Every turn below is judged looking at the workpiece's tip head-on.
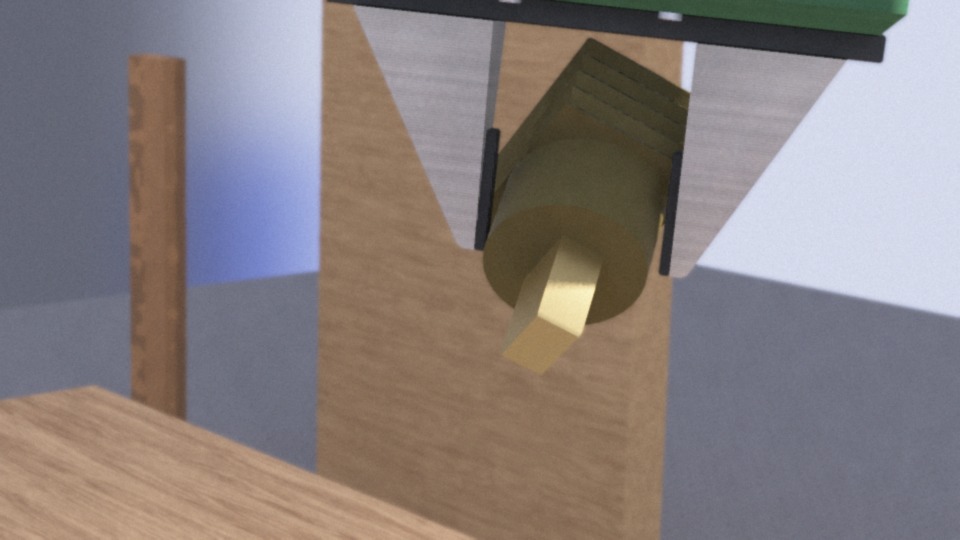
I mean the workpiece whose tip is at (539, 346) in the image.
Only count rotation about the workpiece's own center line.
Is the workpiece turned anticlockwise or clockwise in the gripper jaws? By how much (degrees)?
Clockwise, 28°
